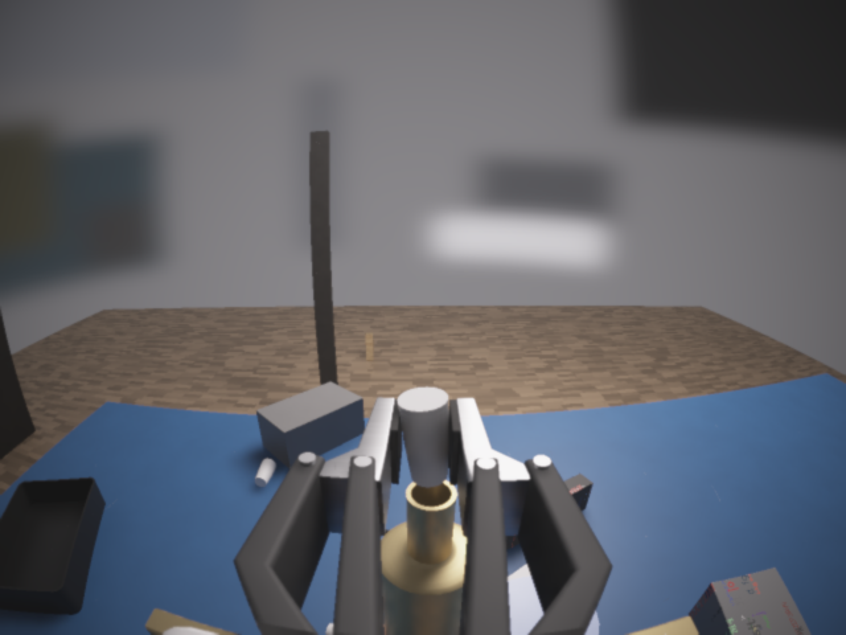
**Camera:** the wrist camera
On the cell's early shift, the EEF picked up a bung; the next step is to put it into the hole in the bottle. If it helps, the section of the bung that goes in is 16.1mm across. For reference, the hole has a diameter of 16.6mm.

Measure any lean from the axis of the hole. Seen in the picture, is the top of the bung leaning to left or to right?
left

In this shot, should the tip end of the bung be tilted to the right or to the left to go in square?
It should be tilted to the left.

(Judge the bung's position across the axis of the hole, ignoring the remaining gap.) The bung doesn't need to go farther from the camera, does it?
Yes, it does.

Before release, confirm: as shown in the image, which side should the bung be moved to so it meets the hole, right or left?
Right

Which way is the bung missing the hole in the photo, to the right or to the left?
It's missing it to the left.
